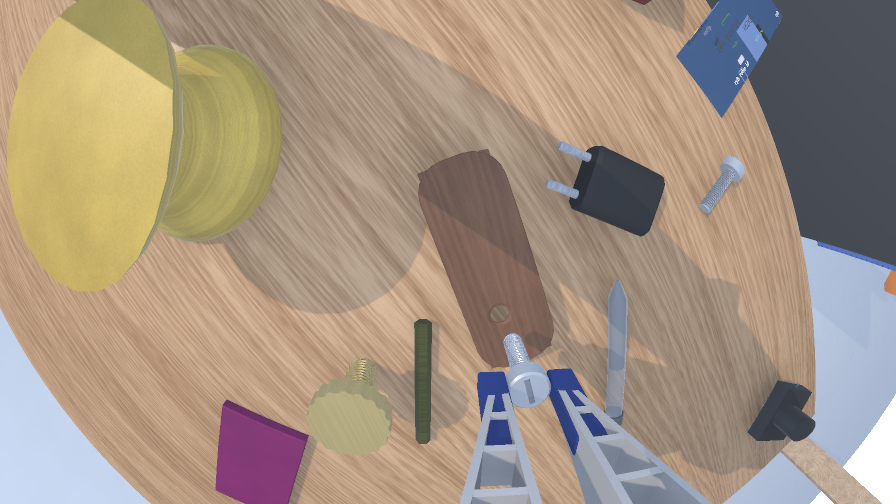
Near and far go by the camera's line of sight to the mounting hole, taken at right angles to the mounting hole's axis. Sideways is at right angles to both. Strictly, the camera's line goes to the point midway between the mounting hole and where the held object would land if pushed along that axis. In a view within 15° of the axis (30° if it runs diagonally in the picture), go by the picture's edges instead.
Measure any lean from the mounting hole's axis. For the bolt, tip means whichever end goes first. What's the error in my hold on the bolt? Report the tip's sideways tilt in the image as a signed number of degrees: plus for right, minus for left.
3°

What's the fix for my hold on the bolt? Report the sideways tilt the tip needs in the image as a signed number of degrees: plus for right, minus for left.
-3°

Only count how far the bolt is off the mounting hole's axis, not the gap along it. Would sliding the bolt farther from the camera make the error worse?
Yes

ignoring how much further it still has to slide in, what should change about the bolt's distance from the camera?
make it closer
